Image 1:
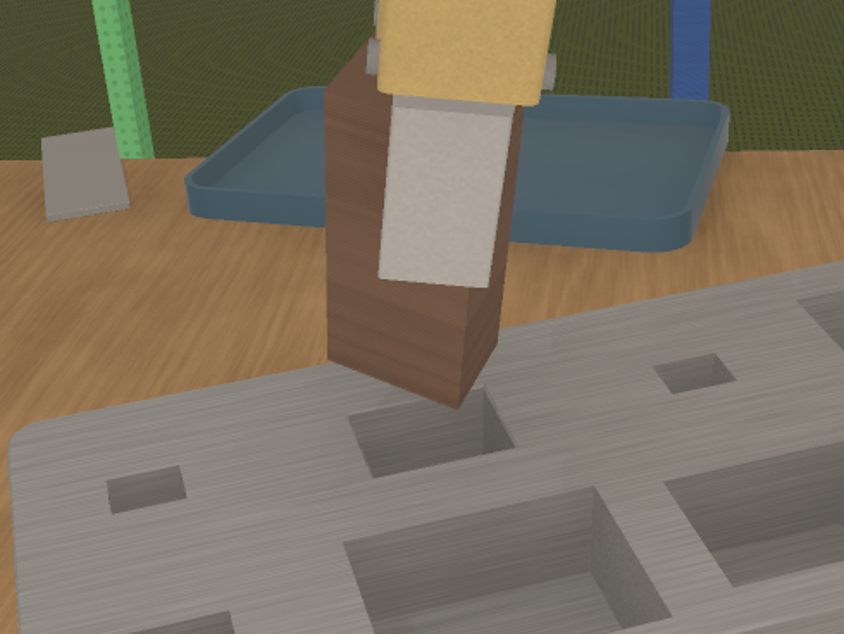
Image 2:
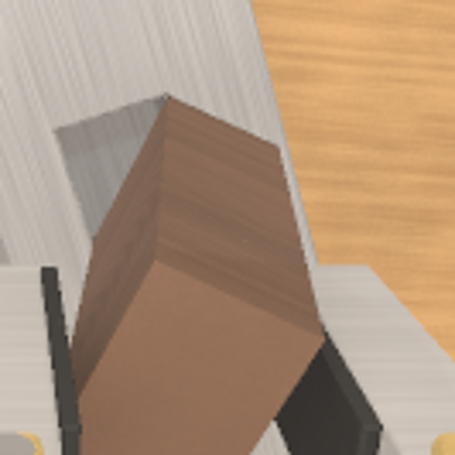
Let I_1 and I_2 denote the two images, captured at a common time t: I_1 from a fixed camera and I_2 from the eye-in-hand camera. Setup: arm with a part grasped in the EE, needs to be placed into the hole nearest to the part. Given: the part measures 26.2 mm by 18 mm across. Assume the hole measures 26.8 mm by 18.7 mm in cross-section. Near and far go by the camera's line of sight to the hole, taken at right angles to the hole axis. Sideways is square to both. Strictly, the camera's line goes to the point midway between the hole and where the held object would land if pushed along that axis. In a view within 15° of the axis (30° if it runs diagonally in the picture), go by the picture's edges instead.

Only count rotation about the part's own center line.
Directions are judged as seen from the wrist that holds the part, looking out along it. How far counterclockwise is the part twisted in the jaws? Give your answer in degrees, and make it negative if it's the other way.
-23
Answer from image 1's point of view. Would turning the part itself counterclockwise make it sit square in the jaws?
Yes
